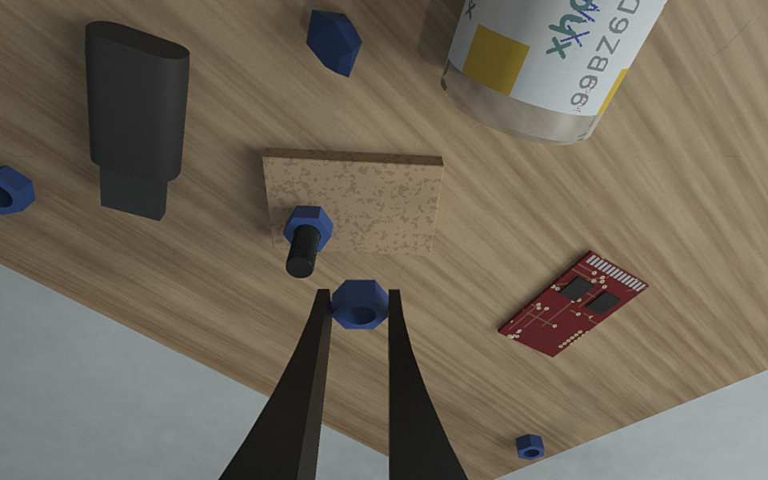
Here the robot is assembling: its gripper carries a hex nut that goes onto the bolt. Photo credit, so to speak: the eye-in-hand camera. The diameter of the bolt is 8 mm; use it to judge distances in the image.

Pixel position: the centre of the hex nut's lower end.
(360, 293)
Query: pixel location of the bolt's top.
(299, 268)
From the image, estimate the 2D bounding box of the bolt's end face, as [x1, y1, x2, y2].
[285, 258, 313, 279]
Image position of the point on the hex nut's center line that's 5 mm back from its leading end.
(360, 309)
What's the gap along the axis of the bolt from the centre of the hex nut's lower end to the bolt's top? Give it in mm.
8 mm
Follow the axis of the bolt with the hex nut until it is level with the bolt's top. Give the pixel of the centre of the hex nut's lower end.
(361, 272)
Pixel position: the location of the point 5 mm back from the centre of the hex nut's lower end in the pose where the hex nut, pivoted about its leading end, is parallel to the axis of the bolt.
(359, 307)
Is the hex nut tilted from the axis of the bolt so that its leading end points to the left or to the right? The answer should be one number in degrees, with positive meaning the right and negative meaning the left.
-3
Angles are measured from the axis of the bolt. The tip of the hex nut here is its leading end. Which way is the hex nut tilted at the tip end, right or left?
Left
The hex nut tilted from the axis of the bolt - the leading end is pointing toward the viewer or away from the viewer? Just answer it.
Toward
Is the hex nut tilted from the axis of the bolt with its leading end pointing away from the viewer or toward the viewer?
Toward
